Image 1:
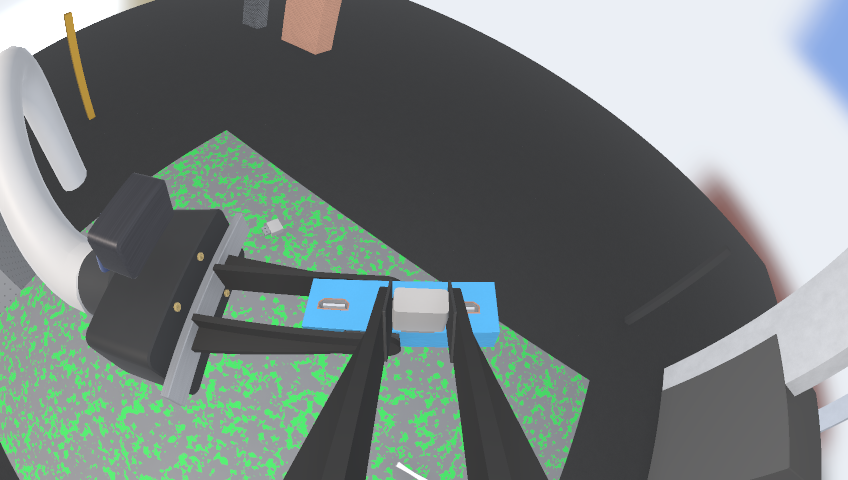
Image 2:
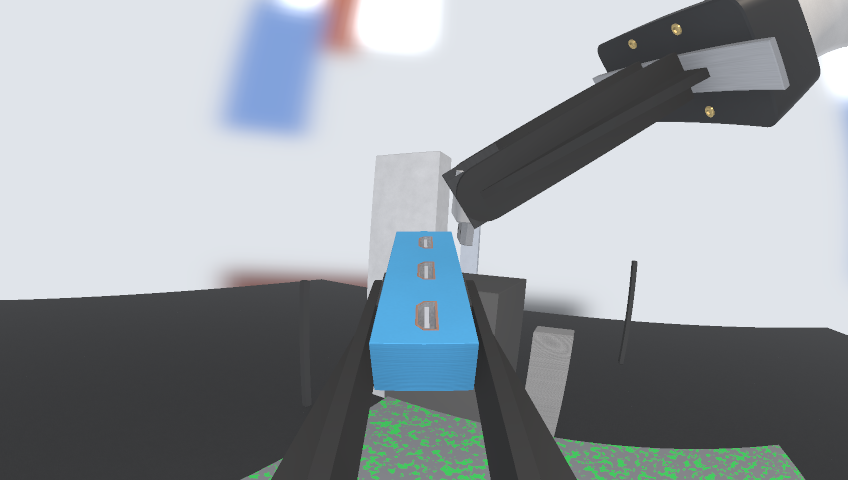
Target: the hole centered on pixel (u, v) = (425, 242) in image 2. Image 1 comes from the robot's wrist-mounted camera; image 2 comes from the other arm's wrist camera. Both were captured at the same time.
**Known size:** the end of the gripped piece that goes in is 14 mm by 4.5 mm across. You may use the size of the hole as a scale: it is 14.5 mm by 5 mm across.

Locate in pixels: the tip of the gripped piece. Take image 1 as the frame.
(417, 328)

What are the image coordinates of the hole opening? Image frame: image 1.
(462, 307)

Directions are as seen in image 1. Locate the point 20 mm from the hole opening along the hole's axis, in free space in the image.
(466, 283)

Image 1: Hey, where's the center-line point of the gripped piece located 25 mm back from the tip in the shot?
(421, 302)

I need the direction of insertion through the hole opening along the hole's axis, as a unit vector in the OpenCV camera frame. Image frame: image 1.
[0.01, 0.66, 0.75]

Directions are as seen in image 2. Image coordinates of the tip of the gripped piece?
(463, 241)

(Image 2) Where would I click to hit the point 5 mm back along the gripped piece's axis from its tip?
(465, 228)

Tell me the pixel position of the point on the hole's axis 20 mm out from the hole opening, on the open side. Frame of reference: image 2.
(425, 199)

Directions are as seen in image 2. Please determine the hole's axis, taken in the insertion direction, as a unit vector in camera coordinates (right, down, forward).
[0.00, 0.94, 0.33]

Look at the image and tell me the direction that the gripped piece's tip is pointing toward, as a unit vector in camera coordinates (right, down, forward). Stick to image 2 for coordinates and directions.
[-0.09, 0.96, 0.25]

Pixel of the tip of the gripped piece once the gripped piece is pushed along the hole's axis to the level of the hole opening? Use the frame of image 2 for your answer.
(462, 259)

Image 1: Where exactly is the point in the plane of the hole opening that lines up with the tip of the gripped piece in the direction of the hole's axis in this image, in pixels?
(418, 335)

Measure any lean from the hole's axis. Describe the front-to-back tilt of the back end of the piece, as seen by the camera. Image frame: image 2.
Leaning away from the camera

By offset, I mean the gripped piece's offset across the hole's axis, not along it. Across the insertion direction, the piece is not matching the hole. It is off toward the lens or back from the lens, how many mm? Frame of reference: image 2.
Toward the lens, 19.5 mm.

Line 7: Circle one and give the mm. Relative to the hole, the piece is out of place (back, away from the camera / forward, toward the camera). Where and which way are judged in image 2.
Forward, toward the camera, 19.5 mm

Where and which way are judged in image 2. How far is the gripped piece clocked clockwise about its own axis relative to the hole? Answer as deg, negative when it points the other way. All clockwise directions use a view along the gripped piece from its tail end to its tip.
-1

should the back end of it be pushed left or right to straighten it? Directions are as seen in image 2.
left

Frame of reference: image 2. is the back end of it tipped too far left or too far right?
right

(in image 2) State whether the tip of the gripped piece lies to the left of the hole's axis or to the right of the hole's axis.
Right
